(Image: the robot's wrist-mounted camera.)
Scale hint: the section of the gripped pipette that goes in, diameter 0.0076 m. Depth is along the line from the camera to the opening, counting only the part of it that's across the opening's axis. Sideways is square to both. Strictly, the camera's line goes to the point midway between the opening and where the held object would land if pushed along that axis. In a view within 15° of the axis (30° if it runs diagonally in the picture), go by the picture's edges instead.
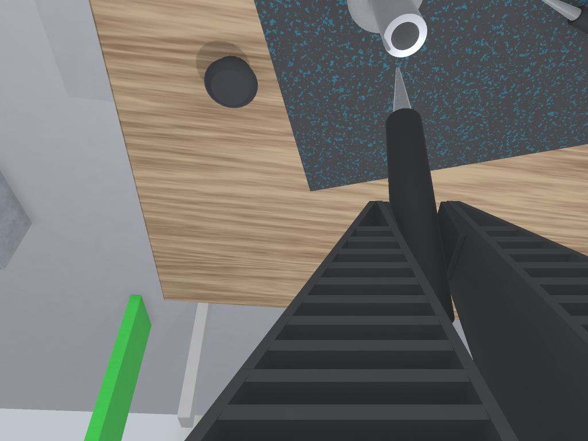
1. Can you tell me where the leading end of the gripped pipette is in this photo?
x=397, y=68
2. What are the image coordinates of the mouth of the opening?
x=405, y=36
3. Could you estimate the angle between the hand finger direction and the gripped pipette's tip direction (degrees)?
14 degrees
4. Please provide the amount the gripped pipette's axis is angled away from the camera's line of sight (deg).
26 degrees
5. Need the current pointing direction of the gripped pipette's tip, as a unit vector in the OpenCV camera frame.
[0.14, -0.73, 0.67]
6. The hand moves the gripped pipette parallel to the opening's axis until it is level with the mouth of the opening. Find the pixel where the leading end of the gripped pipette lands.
x=394, y=59
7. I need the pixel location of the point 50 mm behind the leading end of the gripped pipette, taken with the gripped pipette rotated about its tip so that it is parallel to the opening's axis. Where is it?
x=424, y=142
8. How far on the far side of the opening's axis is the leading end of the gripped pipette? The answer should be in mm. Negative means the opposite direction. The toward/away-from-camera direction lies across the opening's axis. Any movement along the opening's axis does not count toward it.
7.1
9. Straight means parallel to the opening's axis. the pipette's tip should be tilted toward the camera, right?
yes
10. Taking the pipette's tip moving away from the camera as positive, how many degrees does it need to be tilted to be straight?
-6°
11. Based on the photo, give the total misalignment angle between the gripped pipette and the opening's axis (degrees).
8 degrees
